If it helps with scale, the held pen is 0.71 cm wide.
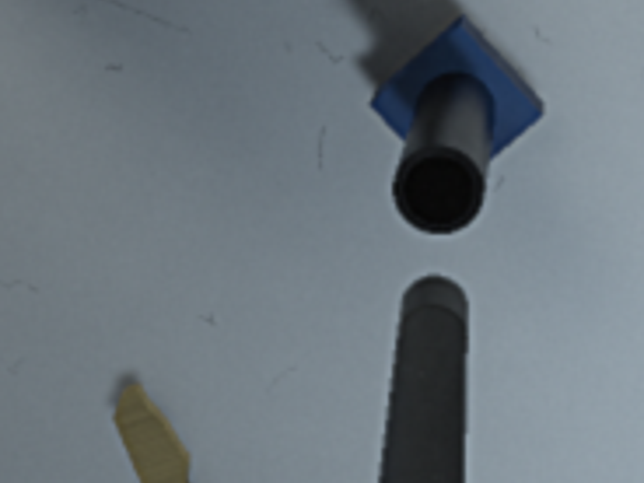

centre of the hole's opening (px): [438, 190]
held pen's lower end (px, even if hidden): [434, 304]
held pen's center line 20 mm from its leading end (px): [429, 372]
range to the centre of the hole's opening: 23.3 cm
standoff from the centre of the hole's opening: 26 mm
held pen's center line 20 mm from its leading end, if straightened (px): [421, 375]
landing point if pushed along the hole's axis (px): [448, 231]
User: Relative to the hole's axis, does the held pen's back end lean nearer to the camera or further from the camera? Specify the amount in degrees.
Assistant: 1° nearer
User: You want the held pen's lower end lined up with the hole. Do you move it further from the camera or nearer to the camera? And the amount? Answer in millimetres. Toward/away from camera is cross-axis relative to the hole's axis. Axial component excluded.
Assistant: 5 mm nearer
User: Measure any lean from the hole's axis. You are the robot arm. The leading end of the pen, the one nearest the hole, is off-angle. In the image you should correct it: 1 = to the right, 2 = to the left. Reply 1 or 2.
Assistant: 1
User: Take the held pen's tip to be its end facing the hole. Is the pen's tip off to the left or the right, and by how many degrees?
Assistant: The left, 2°
